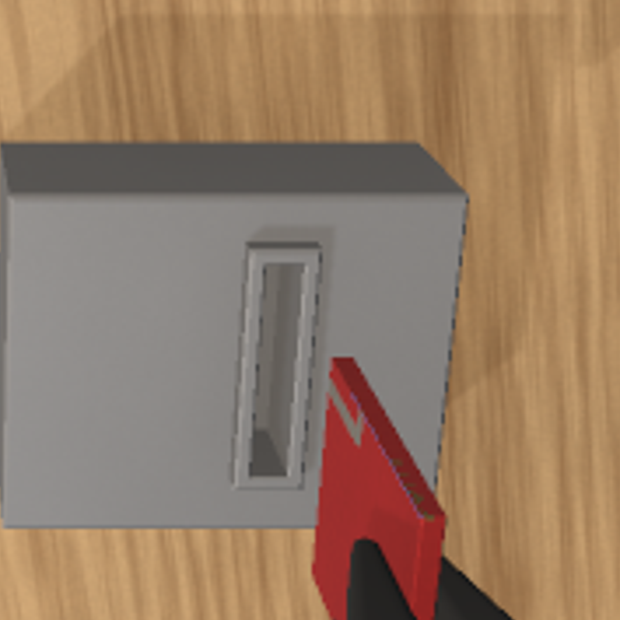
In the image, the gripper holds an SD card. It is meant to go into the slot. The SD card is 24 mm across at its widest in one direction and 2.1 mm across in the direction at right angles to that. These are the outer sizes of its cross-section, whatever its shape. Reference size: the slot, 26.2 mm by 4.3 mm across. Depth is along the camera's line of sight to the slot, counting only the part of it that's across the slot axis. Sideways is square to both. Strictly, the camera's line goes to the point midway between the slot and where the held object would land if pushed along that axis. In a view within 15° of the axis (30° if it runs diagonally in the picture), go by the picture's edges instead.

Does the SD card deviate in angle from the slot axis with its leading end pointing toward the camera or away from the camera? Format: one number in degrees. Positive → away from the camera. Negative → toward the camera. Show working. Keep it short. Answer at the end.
If it were straight, the SD card would be seen about 29° from end-on
It's seen about 30° from end-on
Its rear end leans 30 - 29 = 1° away from the camera, so its leading end points toward the camera
=> -1
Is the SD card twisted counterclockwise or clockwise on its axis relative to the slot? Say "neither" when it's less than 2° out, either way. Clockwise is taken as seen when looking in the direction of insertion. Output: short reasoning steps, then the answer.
Across its leading end, its midline runs from (320, 467) to (342, 467)
Matched to the slot, that would run from (320, 467) to (342, 467)
So it's rolled about 0°
=> neither
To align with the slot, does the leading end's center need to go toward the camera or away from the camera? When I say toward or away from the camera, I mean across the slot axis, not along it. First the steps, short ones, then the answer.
Leading end at (331, 467), slot at (277, 373)
Gap along the axis ≈ 28.6 mm
Pushed straight in, it lands at (274, 354)
Its miss has a component of 18.5 px toward the camera
Scale that way ≈ 7.96 px/mm
Offset = 18.5 / 7.96 = 2.3 mm
=> Away
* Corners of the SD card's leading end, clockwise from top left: (331, 356), (352, 356), (331, 573), (311, 573)
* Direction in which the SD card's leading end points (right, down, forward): [0.00, -0.35, 0.94]
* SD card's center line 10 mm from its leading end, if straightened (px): (355, 515)
